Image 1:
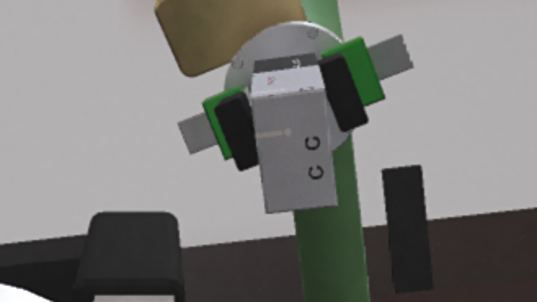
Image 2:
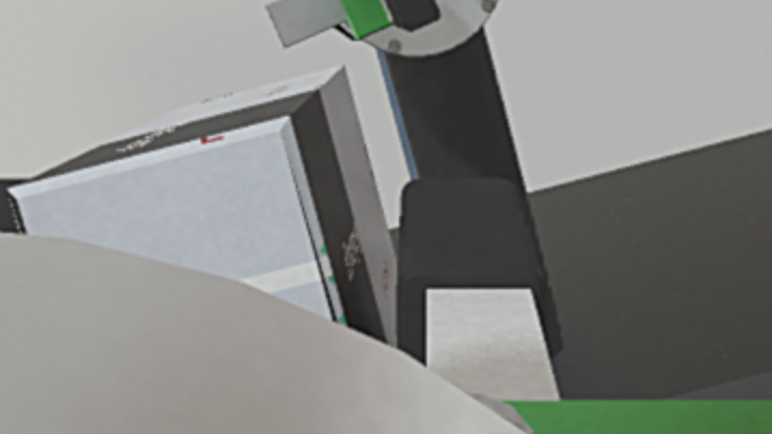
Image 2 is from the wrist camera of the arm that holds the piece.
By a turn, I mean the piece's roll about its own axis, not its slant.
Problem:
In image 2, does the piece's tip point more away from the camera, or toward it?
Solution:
away
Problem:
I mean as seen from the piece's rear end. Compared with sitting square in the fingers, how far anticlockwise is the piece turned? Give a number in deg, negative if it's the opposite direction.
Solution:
15
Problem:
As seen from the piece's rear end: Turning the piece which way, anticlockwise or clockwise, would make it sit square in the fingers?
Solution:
clockwise
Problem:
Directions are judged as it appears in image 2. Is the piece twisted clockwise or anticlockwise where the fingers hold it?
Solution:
anticlockwise
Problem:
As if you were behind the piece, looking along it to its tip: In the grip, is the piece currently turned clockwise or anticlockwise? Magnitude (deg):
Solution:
15° anticlockwise
